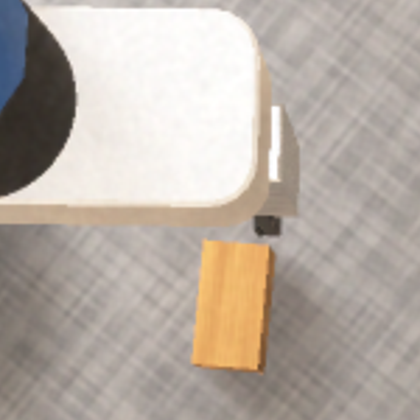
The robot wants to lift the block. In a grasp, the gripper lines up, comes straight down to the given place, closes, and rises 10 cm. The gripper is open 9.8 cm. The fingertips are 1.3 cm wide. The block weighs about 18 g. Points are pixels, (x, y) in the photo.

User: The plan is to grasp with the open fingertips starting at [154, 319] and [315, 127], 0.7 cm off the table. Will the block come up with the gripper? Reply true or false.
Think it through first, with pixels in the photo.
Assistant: Way in: clear.
The fingers overlap it by 1.9 cm from their tips.
They only catch its edge, so the first finger pushes it aside.
Answer: false
